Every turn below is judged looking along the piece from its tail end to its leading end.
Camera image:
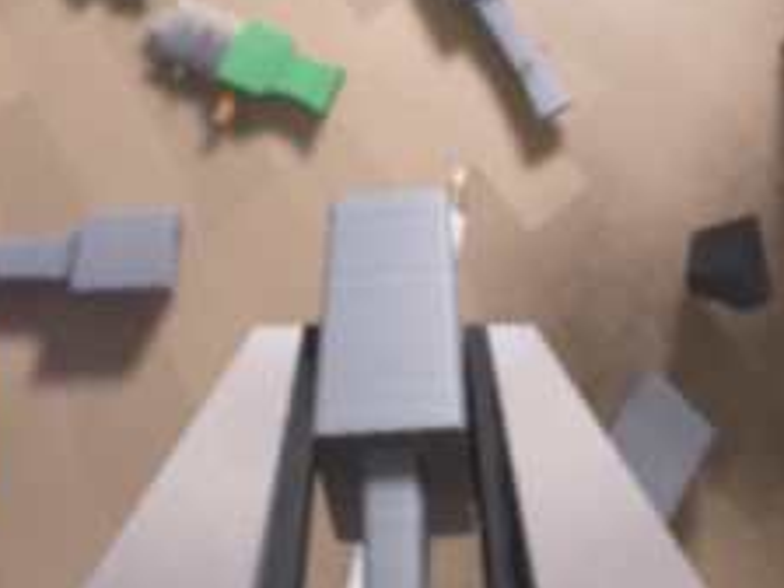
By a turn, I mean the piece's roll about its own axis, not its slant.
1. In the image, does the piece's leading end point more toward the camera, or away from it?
Away
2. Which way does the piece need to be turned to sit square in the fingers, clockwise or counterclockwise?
Clockwise
